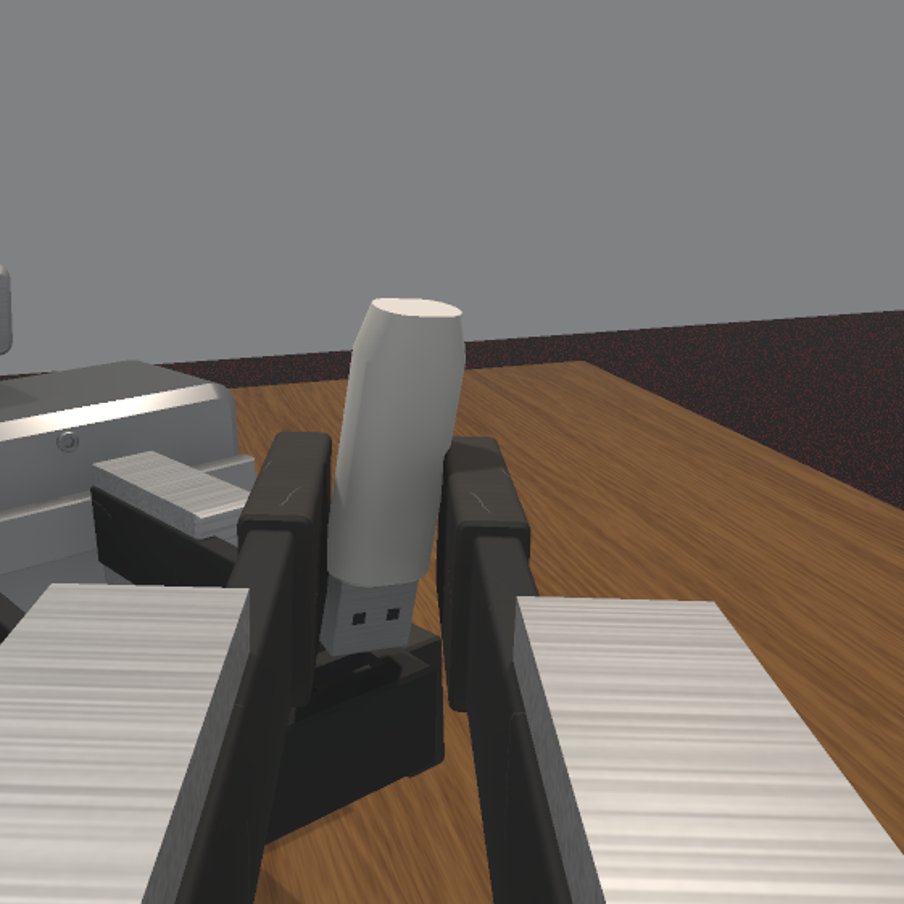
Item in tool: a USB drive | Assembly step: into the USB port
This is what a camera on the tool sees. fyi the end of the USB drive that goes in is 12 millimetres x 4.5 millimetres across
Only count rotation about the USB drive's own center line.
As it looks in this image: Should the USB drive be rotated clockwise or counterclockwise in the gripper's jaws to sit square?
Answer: clockwise

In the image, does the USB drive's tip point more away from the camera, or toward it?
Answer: away
